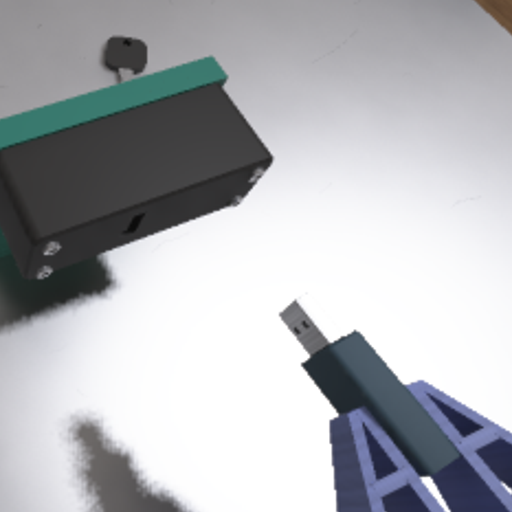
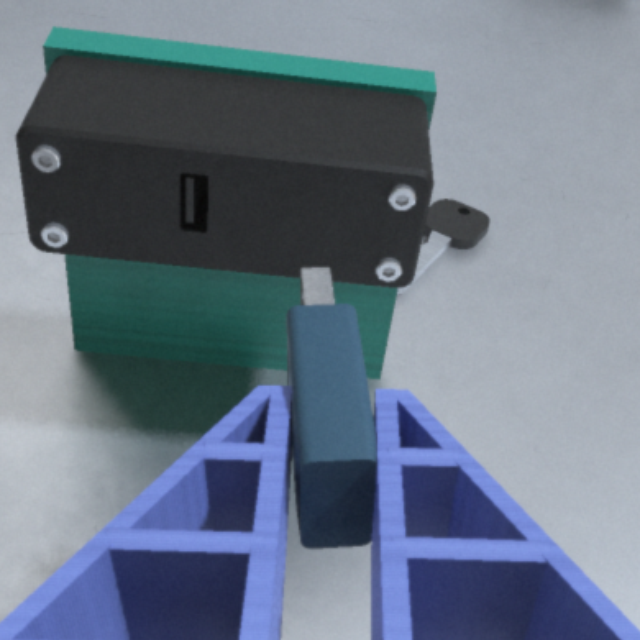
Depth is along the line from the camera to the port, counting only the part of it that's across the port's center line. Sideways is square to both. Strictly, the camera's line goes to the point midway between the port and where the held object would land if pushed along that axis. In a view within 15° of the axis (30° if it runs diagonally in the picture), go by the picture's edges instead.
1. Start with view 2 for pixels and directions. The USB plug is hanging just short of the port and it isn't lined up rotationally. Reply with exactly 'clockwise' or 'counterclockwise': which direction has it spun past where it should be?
counterclockwise
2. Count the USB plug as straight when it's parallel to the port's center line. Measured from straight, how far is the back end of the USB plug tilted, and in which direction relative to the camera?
1.8°, toward the camera
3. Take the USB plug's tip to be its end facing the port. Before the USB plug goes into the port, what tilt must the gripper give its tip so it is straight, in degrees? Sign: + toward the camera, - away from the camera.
+1.8°
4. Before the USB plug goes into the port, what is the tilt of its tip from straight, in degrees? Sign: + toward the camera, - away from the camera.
-1.8°
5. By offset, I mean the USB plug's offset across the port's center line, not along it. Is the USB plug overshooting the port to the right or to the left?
right
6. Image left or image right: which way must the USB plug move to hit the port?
Image left
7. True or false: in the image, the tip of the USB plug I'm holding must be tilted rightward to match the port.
True
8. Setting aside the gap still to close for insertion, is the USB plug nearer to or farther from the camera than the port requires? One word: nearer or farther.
nearer
